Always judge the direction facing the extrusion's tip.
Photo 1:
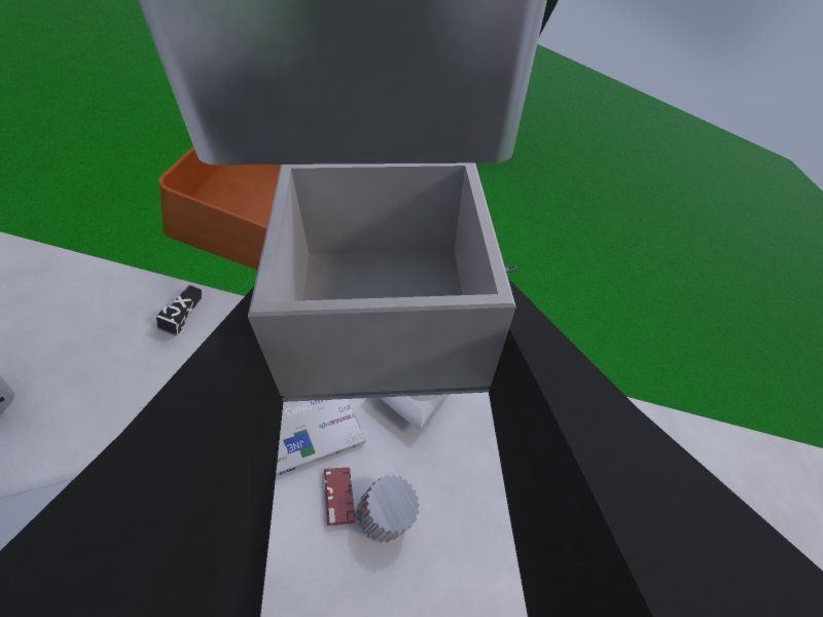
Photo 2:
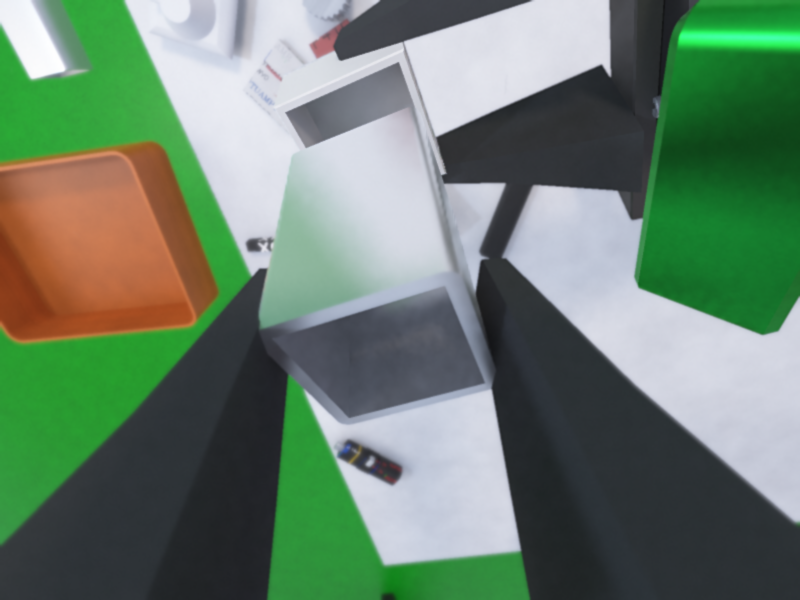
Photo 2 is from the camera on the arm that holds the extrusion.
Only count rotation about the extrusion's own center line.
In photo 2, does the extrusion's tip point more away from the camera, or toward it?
away

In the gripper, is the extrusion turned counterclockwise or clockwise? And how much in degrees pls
clockwise, 20°
